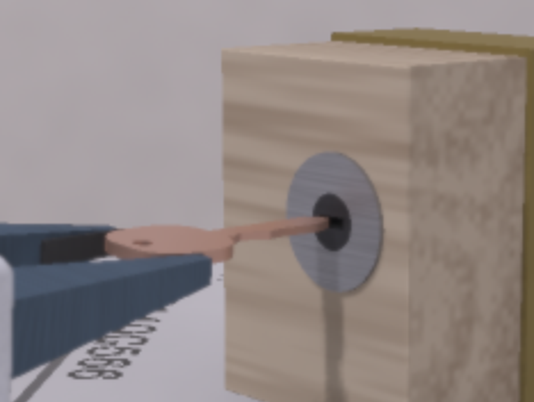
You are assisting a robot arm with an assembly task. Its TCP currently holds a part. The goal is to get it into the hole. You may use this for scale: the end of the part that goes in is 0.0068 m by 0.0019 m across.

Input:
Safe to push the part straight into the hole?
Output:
No. Swing the part's back end 3° away from the camera, pivoting on its tip. Roll it 4° counterclockwise, as seen from its back end. Move the part 2 mm toward the camera. Then slide it straight in.
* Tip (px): [325, 222]
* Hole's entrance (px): [331, 222]
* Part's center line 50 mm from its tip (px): [147, 249]
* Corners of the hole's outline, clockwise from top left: [320, 214], [343, 218], [343, 230], [320, 226]
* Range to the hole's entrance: 38.7 cm
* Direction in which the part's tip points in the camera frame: [0.70, -0.12, 0.71]
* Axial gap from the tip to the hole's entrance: 0 mm
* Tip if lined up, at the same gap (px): [330, 222]
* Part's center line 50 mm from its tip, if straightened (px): [139, 250]
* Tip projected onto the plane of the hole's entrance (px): [326, 221]
